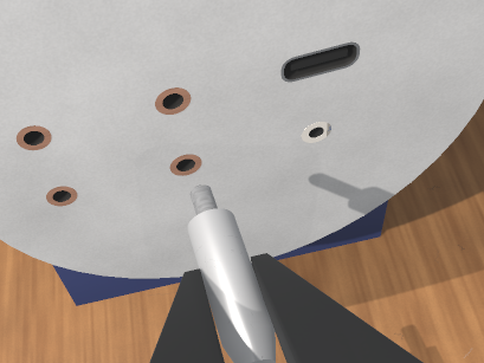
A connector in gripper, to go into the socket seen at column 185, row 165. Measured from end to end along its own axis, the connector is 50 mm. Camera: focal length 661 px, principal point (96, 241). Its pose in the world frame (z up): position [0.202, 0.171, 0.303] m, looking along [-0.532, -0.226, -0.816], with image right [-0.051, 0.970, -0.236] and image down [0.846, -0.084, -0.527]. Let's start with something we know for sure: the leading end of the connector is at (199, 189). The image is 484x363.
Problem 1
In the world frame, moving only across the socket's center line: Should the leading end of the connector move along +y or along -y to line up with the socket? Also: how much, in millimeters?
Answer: 1 mm -y
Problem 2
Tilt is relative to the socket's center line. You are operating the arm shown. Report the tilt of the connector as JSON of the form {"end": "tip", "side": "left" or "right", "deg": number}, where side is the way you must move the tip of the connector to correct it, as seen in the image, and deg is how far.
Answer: {"end": "tip", "side": "right", "deg": 2.3}
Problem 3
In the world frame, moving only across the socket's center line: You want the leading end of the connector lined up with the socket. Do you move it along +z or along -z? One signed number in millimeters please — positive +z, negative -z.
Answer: -20
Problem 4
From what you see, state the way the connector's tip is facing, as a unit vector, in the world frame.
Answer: [-0.98, -0.22, 0.00]
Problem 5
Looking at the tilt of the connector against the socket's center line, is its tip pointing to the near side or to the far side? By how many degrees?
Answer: 0.0°
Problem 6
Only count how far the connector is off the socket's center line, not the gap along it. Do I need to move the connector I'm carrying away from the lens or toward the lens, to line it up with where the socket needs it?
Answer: I need to move it away from the lens.
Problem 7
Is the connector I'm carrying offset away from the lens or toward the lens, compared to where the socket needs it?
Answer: It's offset toward the lens.
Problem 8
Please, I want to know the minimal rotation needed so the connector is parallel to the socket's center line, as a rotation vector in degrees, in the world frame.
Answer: [0, 0, -2]
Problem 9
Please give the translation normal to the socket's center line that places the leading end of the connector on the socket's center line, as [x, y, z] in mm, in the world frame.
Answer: [0.2, -1.1, -19.6]
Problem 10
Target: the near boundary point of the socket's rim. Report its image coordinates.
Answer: (184, 159)
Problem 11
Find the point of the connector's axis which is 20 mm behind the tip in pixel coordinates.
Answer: (220, 253)
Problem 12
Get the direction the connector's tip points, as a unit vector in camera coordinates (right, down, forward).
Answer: [-0.16, -0.81, 0.57]
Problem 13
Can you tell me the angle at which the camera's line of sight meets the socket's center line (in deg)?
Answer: 50.9
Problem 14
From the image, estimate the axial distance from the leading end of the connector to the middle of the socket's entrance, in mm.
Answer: 25
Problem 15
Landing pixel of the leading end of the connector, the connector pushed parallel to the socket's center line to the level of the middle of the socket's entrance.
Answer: (181, 120)
